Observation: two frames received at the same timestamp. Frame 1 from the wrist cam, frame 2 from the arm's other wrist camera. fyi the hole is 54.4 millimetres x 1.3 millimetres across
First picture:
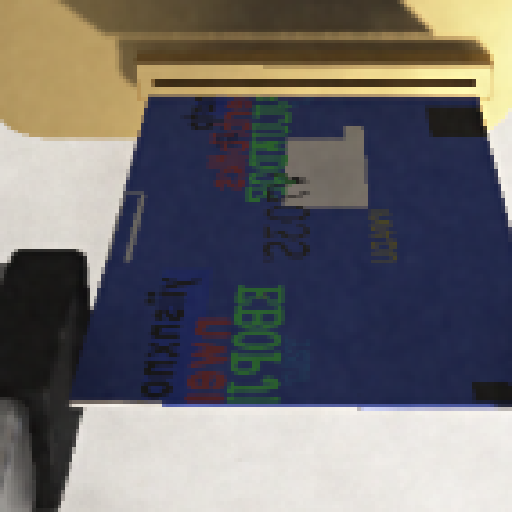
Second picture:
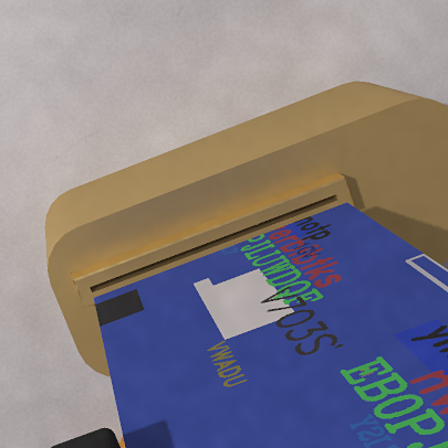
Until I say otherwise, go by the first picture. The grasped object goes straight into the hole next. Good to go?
Yes. It's lined up and straight, so guide it straight in.
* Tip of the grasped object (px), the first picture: x=313, y=97
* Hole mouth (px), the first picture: x=314, y=82
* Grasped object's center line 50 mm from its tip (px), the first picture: x=312, y=247
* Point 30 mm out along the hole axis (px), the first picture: x=314, y=161
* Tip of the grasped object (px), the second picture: x=219, y=252
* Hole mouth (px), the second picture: x=212, y=244
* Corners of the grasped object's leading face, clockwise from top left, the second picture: x=99, y=295, x=340, y=204, x=341, y=208, x=101, y=298
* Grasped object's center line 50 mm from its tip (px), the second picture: x=291, y=351
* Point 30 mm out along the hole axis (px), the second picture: x=246, y=291
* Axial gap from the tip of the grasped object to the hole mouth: 6.2 mm
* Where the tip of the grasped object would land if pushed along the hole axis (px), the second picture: x=213, y=243
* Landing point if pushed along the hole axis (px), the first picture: x=313, y=82
